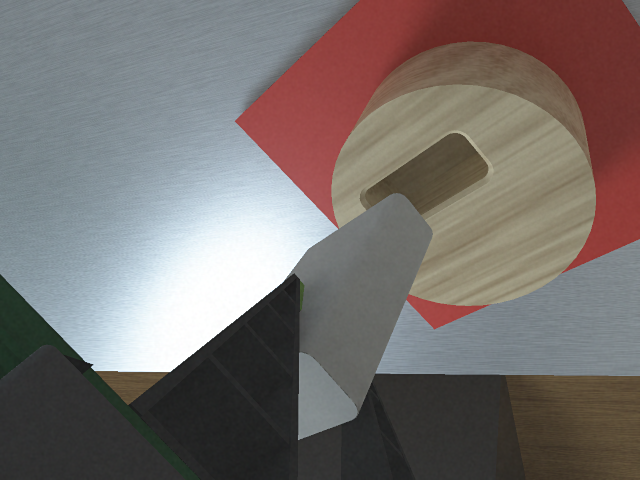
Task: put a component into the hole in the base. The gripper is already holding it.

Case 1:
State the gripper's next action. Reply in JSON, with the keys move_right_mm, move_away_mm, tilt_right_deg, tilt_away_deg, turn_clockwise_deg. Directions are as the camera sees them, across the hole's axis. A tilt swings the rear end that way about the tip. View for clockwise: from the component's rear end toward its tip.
{"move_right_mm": 13.8, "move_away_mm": -7.8, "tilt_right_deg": 5, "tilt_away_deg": 4, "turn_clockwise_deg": 0}

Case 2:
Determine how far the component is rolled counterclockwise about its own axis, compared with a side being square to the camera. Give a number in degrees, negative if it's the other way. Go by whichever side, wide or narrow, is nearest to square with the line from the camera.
-23

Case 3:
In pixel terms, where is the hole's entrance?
(422, 185)

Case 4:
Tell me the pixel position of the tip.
(365, 245)

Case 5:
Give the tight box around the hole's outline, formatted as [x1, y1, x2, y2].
[359, 130, 493, 233]

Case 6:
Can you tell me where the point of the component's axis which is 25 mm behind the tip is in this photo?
(344, 280)

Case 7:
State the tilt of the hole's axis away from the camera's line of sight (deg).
31

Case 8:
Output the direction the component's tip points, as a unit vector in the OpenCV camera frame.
[0.36, -0.48, 0.80]

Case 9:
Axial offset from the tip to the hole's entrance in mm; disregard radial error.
41.1 mm

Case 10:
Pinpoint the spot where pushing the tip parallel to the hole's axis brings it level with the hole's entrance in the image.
(387, 190)

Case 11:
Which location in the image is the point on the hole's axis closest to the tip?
(406, 241)
